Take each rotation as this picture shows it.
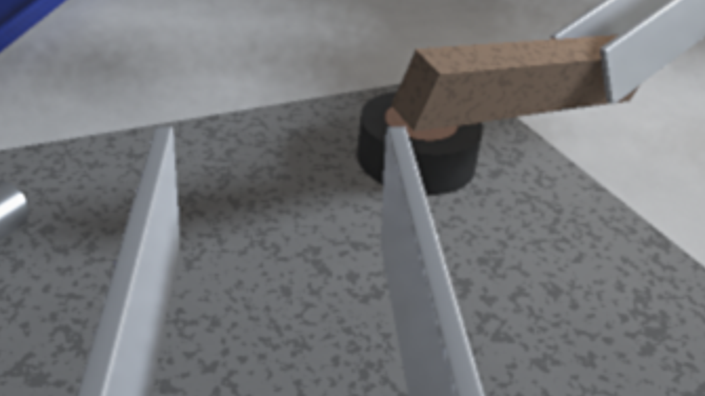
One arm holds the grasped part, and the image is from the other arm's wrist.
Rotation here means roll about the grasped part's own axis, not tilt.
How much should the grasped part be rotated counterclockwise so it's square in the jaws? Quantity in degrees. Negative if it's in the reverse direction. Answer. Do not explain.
22
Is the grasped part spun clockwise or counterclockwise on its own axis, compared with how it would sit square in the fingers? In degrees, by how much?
22 degrees clockwise
